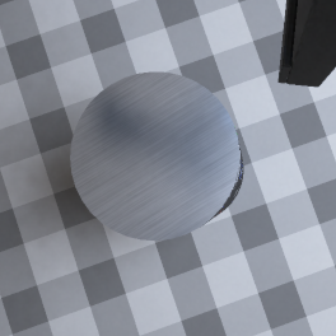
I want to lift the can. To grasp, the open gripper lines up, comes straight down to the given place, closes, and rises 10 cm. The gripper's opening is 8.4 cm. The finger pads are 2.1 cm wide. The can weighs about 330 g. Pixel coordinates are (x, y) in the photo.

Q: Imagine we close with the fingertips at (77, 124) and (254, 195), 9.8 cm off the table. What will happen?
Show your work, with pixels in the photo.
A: Way in: clear.
The fingers overlap it by 2.4 cm from their tips.
Width at the pads: 6.5 cm
Once gripped, the pads press on it head-on.
Weight: about 330 g
Center of mass: (178, 164), 0.1 cm horizontally from the middle of where it's gripped
The pads can hold that.
Answer: It's held firmly, and lifts cleanly.
